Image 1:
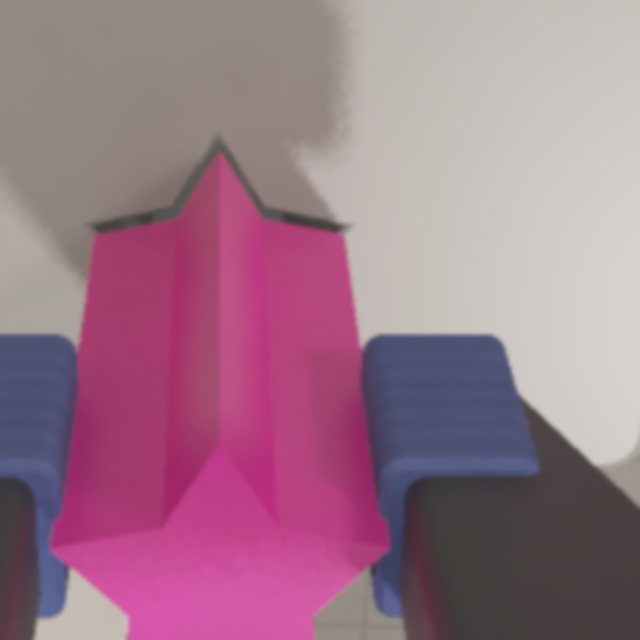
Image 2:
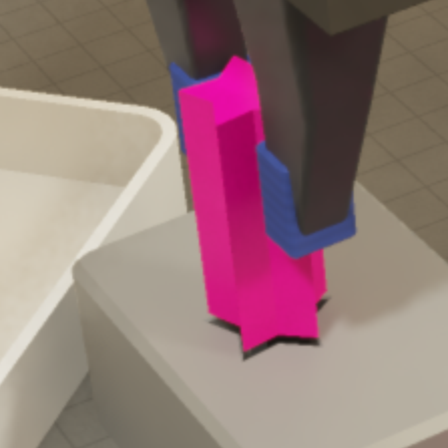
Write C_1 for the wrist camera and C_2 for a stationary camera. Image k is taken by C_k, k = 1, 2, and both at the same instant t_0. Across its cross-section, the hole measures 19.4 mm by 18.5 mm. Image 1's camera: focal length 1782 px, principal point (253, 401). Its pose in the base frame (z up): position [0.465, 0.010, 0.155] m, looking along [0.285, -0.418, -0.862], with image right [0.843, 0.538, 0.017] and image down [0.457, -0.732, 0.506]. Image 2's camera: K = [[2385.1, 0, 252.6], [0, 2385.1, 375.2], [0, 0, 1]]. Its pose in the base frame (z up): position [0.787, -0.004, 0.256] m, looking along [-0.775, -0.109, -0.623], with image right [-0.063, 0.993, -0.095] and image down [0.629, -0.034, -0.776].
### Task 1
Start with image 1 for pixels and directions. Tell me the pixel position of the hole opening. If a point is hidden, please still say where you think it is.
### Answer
(218, 264)

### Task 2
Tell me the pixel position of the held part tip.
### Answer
(219, 272)

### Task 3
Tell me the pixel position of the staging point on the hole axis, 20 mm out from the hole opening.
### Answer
(218, 396)

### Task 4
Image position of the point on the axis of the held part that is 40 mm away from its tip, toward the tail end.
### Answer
(220, 588)

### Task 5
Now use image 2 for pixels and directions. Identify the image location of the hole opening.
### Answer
(271, 320)

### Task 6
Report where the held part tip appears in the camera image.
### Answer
(271, 313)

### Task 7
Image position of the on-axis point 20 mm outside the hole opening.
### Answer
(259, 214)

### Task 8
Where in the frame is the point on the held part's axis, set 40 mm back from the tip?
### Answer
(246, 92)

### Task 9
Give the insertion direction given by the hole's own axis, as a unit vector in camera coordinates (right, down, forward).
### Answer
[0.09, 0.78, 0.62]

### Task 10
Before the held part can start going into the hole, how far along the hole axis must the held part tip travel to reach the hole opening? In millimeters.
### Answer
1.4 mm

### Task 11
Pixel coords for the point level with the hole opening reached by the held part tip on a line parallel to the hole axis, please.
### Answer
(272, 321)

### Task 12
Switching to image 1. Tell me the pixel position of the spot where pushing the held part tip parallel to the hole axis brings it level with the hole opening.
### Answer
(219, 264)

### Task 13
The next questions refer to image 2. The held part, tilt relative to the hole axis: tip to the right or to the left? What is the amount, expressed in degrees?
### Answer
0°

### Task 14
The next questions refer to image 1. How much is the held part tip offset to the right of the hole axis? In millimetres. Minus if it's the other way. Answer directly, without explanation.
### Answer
0.1
